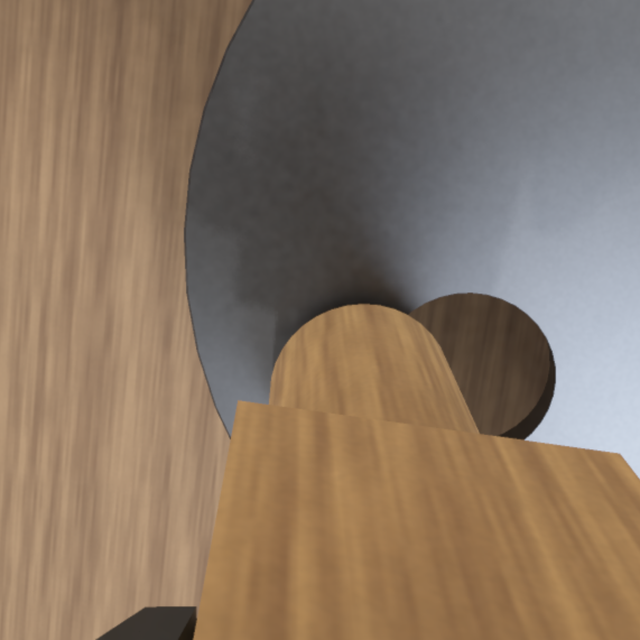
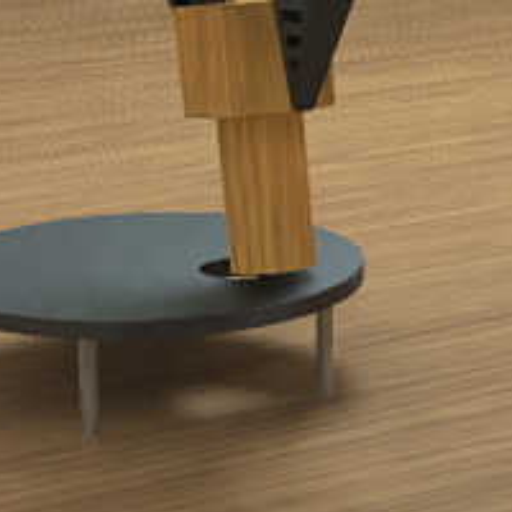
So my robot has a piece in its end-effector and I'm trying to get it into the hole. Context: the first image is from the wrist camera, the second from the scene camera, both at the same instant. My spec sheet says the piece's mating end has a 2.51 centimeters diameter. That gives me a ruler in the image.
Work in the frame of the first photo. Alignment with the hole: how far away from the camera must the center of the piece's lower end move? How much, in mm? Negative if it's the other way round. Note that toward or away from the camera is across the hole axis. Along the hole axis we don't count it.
-0.6
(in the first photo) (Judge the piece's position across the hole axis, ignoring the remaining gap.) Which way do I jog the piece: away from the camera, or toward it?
toward
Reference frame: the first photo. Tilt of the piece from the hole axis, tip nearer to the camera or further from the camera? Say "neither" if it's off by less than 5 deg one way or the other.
neither
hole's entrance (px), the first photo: (467, 378)
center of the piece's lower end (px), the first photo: (361, 390)
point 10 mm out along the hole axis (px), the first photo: (472, 408)
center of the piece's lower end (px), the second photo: (273, 267)
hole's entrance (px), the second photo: (241, 267)
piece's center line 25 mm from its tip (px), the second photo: (265, 180)
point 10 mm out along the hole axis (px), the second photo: (240, 234)
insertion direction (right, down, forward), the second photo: [0.03, 0.92, 0.39]
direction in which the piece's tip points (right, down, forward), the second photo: [0.10, 0.95, 0.29]
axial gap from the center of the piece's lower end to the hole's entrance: 2.8 mm
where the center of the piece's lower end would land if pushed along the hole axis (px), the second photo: (273, 276)
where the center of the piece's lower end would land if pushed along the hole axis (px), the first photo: (362, 382)
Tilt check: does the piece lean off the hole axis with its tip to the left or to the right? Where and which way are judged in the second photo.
right
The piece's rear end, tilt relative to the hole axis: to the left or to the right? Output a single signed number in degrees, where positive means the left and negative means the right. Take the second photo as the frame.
4
